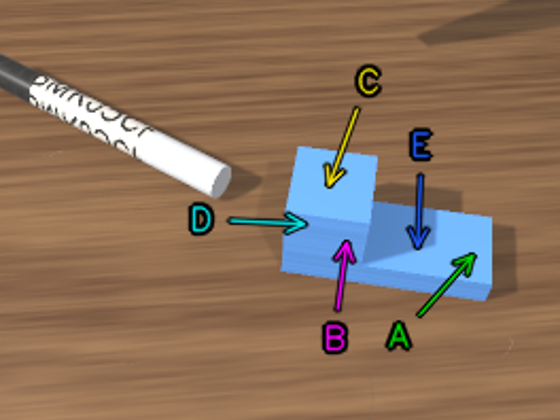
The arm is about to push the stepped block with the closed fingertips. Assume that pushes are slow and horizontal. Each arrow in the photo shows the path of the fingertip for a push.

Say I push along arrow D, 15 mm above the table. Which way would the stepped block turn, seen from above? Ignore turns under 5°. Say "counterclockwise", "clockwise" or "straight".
straight
